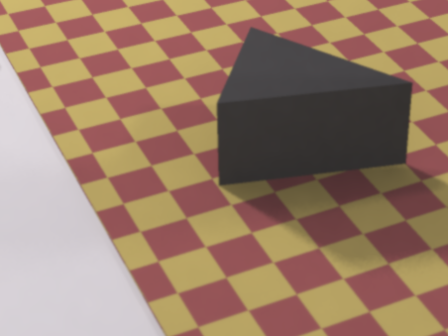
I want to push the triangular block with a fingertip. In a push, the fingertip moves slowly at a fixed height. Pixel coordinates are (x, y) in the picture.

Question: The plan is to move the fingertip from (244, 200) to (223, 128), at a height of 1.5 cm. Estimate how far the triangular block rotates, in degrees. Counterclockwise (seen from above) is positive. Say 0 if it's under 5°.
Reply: -23
